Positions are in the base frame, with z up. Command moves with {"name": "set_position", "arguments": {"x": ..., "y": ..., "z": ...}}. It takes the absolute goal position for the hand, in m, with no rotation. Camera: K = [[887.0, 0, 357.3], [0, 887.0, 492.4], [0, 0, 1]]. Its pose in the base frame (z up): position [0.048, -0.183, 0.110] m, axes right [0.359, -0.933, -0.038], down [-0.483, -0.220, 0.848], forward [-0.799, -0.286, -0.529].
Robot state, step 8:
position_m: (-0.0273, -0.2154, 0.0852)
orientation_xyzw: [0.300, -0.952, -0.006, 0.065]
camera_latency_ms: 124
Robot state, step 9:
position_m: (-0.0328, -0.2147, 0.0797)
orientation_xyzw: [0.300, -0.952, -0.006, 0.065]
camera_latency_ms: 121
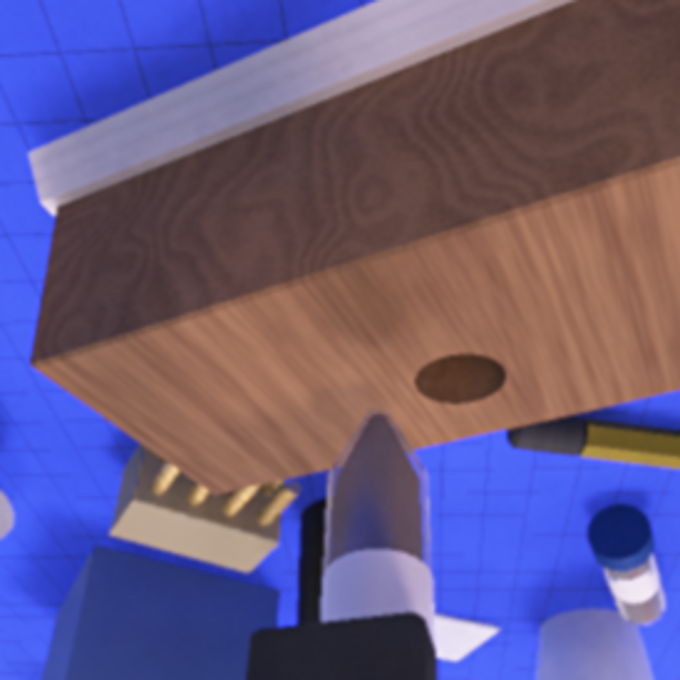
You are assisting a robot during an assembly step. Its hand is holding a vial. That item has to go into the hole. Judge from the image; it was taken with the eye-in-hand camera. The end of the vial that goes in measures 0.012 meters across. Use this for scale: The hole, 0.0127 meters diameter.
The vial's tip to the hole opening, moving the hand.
{"name": "set_position", "arguments": {"x": -0.0332, "y": -0.2269, "z": 0.0695}}

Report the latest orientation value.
[0.300, -0.952, -0.006, 0.065]
